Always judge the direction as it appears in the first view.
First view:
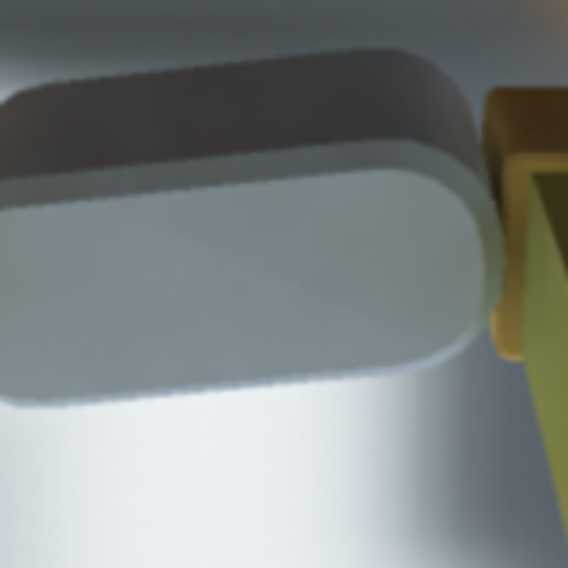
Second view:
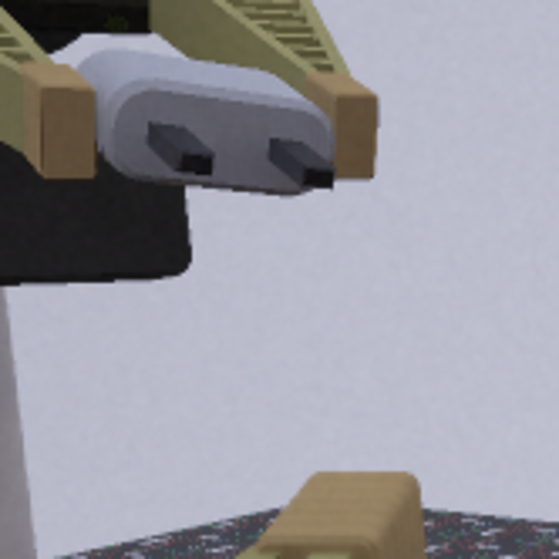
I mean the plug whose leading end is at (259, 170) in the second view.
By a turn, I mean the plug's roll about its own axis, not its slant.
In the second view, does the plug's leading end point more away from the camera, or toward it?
Toward
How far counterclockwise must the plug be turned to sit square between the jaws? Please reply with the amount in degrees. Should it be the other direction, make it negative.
-7
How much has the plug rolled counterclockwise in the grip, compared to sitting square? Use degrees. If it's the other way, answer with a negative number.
7
